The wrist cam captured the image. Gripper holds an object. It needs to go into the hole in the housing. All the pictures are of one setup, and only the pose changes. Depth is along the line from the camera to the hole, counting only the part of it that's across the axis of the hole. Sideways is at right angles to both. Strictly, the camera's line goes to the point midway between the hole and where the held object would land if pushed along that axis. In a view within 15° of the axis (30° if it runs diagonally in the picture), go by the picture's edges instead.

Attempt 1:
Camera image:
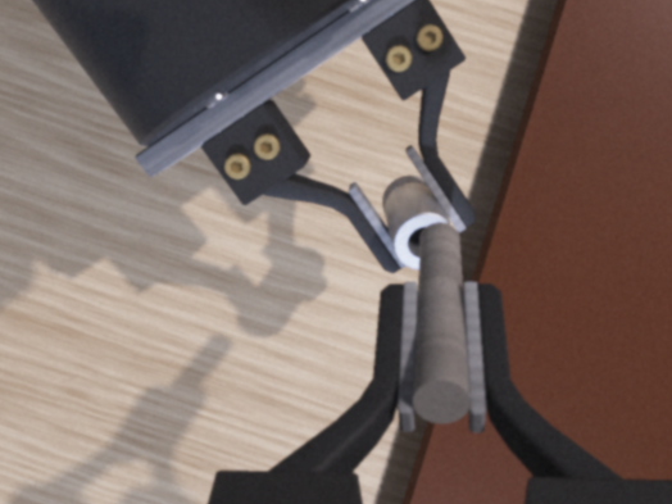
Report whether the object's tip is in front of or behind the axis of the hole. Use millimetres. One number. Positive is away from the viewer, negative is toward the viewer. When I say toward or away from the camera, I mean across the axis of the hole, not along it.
-9
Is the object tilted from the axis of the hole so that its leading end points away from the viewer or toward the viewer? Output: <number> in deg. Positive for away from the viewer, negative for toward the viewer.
-1
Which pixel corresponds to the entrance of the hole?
[424, 242]

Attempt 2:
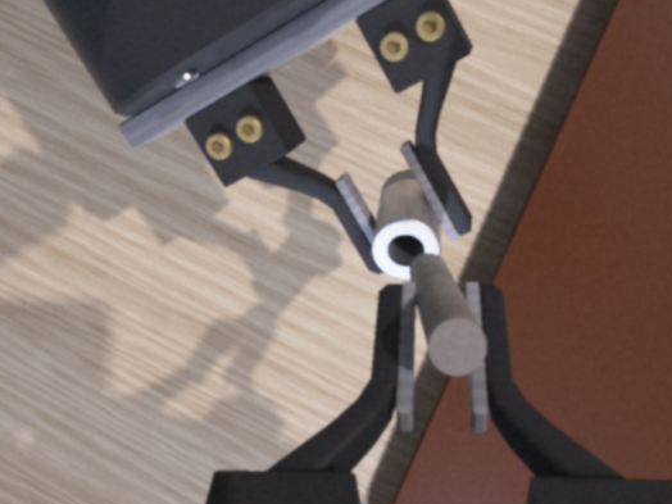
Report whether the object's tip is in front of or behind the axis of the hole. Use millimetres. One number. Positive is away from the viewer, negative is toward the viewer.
0
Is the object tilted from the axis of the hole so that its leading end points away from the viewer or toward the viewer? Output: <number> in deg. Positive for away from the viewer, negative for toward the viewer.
21
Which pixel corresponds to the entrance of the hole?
[405, 250]

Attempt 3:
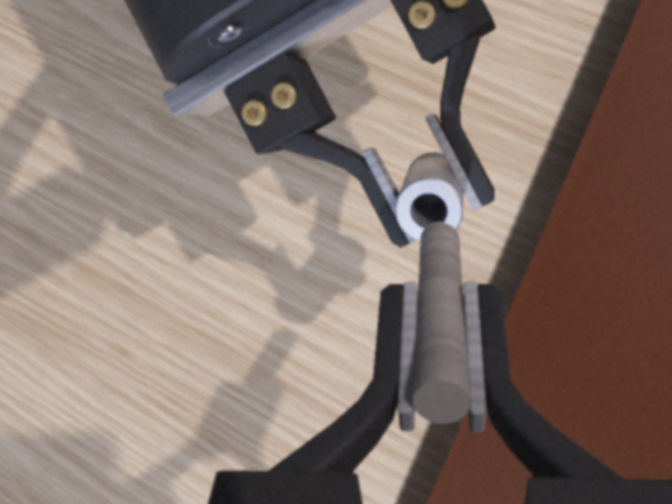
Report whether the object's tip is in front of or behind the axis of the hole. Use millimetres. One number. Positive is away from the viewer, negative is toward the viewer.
2
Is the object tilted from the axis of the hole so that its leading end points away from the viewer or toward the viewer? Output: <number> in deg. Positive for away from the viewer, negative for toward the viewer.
-10
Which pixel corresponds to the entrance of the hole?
[428, 211]

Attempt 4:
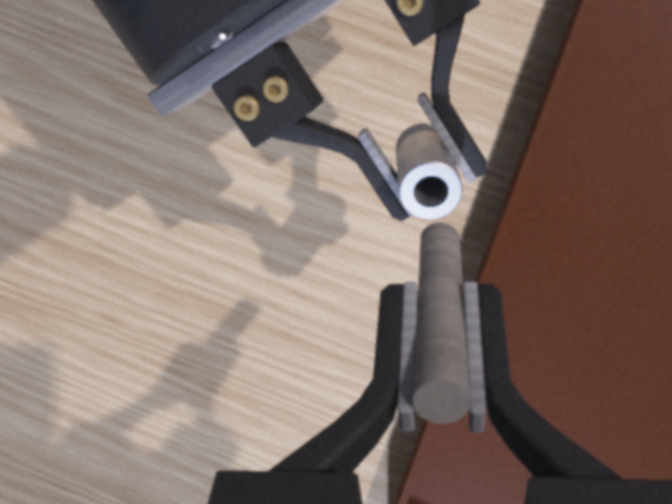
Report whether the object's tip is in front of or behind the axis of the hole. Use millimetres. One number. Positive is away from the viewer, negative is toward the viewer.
0
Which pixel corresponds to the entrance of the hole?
[431, 191]

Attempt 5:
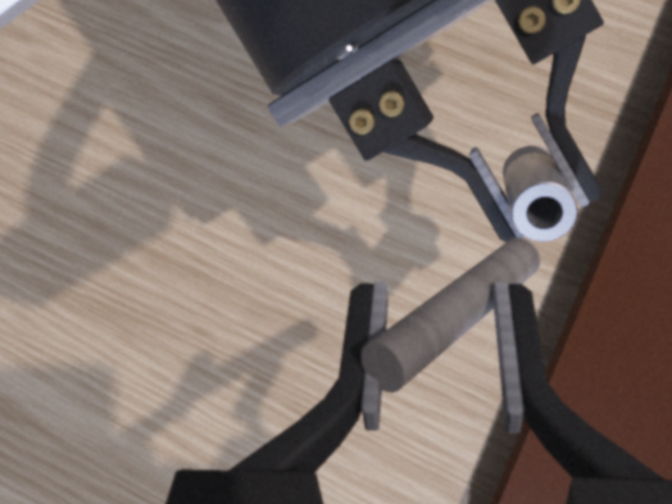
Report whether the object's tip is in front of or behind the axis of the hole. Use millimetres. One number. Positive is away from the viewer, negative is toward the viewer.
-3
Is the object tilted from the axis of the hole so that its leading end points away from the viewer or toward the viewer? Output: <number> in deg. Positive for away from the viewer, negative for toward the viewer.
13
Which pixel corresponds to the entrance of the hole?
[544, 213]

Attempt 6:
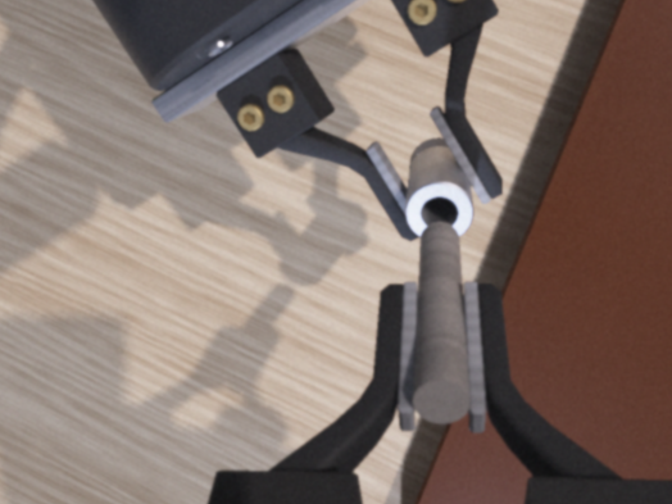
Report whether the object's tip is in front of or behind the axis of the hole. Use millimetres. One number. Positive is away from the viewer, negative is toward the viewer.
0
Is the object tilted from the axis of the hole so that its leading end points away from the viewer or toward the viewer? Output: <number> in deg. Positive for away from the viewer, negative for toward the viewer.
0
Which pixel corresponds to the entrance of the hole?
[439, 213]

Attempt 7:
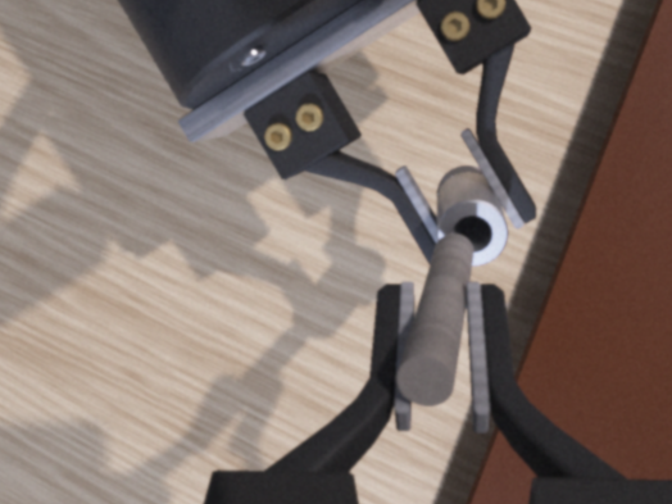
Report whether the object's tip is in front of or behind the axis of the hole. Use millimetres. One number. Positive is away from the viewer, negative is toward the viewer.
2
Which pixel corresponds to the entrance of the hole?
[472, 234]

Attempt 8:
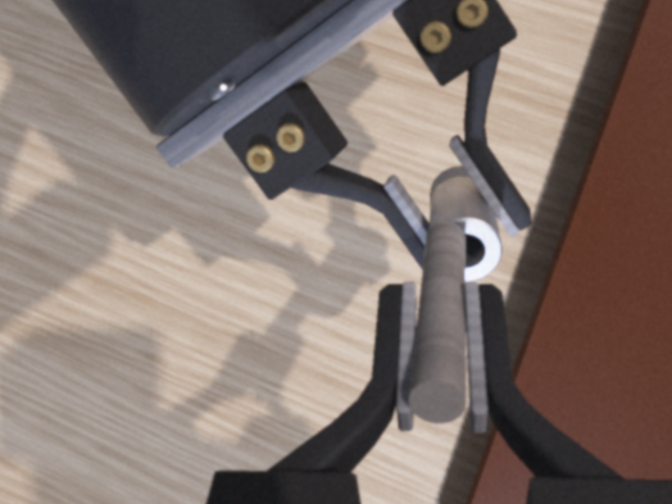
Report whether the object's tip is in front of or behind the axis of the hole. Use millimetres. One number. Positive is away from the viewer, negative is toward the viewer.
-3
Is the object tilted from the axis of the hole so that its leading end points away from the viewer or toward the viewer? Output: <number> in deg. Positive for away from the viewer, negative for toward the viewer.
0
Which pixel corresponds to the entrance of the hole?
[465, 251]
